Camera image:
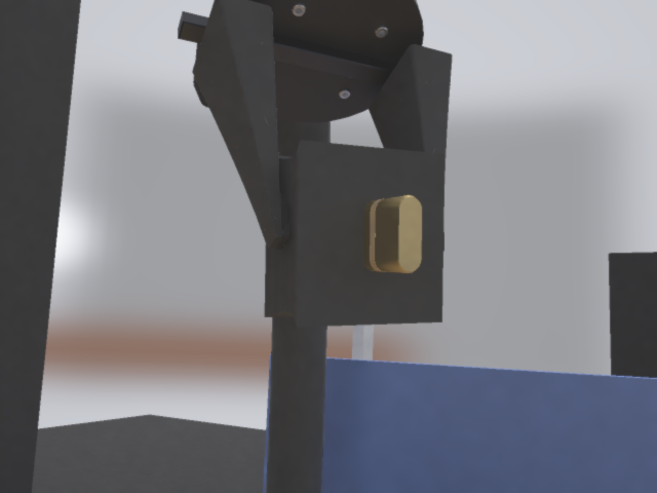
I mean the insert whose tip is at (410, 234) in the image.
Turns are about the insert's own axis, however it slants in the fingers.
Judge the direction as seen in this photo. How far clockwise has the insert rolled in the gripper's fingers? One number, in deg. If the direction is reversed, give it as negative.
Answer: -4.2
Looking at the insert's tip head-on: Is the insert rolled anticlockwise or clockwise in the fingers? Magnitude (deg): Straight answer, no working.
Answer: anticlockwise, 4.2°
